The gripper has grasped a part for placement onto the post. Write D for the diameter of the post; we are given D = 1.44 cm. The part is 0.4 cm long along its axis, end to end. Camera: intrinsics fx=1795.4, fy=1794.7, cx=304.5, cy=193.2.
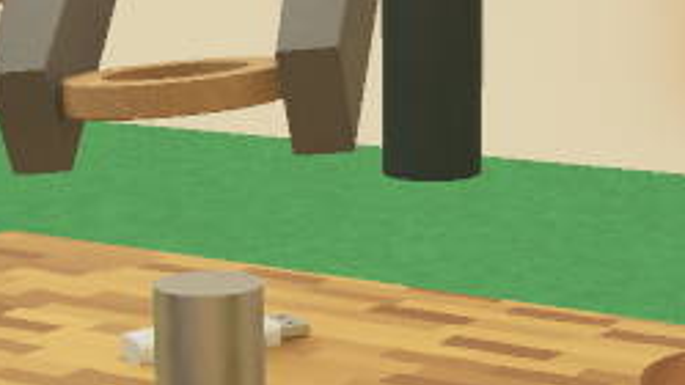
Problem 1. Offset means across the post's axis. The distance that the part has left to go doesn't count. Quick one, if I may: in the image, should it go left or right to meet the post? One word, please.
right
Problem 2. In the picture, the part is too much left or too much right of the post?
Too much left
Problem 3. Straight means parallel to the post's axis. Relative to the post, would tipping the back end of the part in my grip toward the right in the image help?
Yes
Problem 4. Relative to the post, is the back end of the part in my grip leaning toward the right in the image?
No
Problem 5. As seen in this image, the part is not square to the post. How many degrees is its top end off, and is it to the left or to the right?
4 degrees, to the left
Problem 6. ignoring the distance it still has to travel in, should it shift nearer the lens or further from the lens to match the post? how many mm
further from the lens, 4.8 mm
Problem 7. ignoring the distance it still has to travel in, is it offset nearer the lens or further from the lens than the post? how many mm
nearer the lens, 4.8 mm
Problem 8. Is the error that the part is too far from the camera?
No
